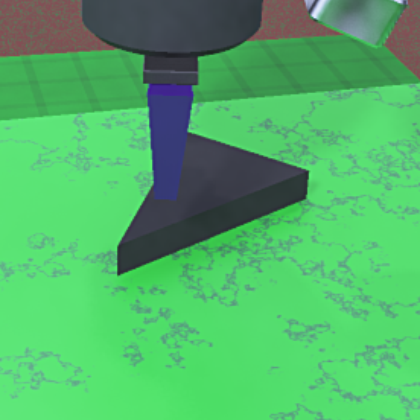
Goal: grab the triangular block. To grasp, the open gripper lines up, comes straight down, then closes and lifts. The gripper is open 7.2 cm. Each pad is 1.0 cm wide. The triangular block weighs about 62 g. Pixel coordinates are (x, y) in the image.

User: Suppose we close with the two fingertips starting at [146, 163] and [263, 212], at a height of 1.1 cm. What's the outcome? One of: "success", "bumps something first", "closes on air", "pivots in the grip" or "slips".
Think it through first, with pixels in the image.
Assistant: Way in: clear.
The fingers overlap it by 0.6 cm from their tips.
Width at the pads: 5.2 cm
Once gripped, the pads press on it about 20° from head-on.
Weight: about 62 g
Center of mass: [205, 193], 0.0 cm horizontally from the middle of where it's gripped
The pads can hold that.
Answer: success
